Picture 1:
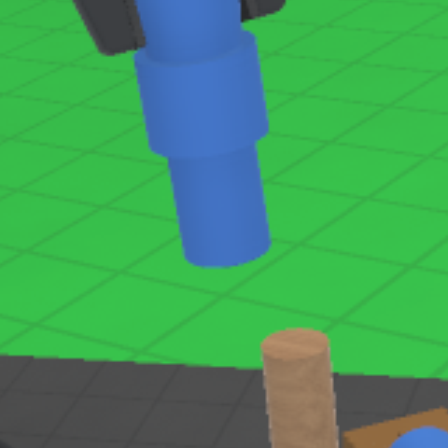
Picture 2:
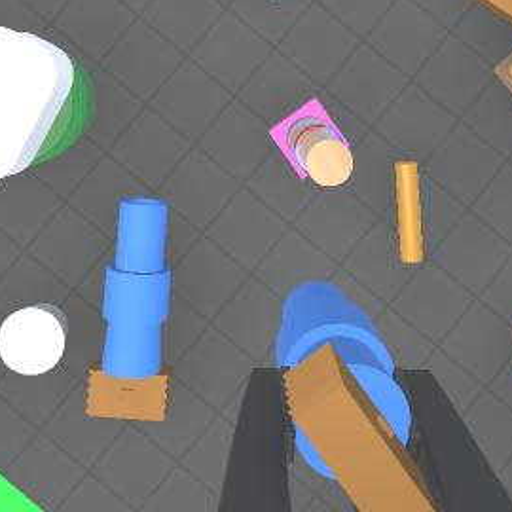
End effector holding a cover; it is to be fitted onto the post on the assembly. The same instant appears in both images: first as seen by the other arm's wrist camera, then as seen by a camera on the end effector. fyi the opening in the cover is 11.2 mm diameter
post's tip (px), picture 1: (294, 343)
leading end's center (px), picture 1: (227, 250)
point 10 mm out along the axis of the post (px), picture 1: (289, 285)
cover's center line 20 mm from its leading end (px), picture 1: (210, 143)
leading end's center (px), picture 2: (316, 314)
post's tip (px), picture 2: (329, 163)
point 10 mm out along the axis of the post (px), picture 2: (333, 167)
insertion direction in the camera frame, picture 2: [-0.01, 0.03, 1.00]
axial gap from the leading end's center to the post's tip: 2.7 mm
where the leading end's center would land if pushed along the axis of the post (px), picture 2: (315, 311)
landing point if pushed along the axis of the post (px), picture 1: (229, 264)
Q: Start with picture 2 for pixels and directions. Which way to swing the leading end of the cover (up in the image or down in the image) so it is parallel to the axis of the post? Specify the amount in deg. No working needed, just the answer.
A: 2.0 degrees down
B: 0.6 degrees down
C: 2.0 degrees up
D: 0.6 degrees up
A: A
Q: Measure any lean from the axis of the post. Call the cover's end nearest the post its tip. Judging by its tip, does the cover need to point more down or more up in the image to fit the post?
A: down
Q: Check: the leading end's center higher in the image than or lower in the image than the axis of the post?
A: lower
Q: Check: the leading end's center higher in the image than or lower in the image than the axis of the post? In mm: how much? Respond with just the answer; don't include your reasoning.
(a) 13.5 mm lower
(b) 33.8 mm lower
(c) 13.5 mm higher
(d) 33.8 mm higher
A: b
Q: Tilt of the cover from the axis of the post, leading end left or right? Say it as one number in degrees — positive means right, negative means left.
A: -2.2
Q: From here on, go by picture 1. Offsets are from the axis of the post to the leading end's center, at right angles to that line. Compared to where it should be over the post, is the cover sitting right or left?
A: left
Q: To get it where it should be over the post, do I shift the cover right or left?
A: right
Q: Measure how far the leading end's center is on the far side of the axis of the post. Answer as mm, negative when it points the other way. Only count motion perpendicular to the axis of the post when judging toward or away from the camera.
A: 32.6
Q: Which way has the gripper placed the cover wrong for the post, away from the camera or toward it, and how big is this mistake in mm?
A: Away from the camera, 32.6 mm.
